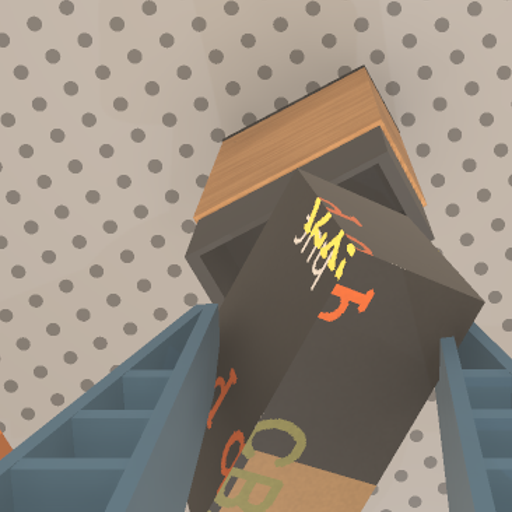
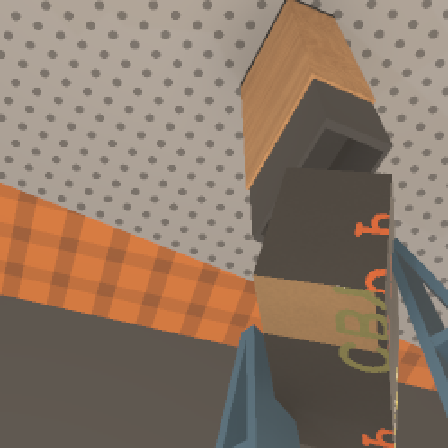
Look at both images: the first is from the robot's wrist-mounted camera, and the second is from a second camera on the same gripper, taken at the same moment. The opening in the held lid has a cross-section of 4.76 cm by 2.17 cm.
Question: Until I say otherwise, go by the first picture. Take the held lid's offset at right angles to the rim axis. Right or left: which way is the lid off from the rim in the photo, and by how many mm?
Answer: Left, 4 mm
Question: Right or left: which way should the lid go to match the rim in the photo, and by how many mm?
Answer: Right, 4 mm
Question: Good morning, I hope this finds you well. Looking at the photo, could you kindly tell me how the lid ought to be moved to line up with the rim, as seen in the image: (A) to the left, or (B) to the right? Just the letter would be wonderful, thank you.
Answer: B
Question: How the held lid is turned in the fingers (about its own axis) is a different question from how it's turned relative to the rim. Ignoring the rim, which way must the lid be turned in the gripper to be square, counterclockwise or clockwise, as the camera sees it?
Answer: It must be turned counterclockwise in the gripper.
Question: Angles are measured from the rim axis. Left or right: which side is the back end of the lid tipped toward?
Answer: Right
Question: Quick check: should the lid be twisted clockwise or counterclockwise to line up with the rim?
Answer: clockwise
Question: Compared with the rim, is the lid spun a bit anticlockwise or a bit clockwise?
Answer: anticlockwise
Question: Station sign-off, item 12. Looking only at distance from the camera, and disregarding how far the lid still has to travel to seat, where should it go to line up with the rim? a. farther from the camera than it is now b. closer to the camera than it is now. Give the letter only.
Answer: b
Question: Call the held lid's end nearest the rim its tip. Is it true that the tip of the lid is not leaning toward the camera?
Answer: No
